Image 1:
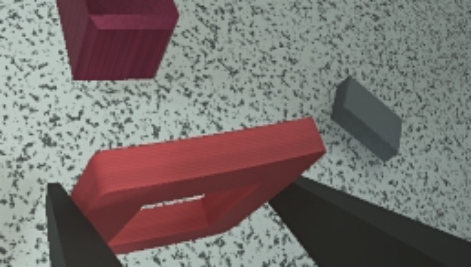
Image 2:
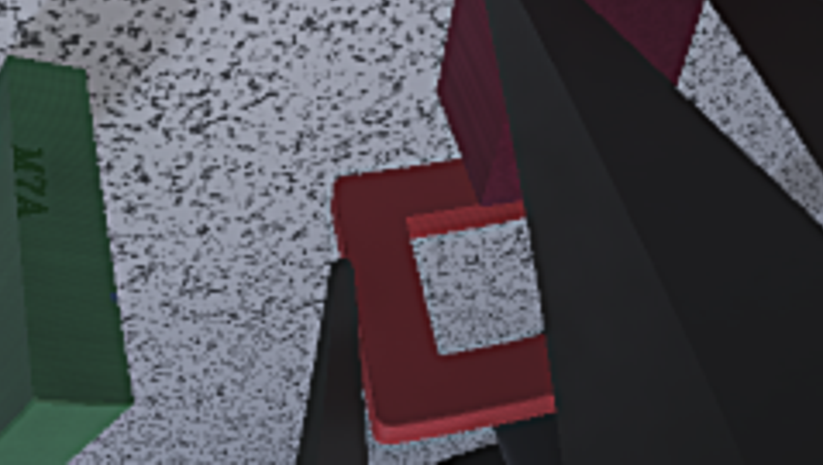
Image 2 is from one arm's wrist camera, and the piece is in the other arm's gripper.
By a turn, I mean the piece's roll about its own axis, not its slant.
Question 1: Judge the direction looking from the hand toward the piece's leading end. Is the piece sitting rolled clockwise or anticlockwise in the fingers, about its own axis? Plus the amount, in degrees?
2 deg anticlockwise
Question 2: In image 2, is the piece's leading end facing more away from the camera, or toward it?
toward
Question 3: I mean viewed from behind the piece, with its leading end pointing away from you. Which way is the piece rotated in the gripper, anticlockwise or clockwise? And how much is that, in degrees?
2 deg anticlockwise
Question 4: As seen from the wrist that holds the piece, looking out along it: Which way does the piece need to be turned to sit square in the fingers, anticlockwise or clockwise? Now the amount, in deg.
2 deg clockwise
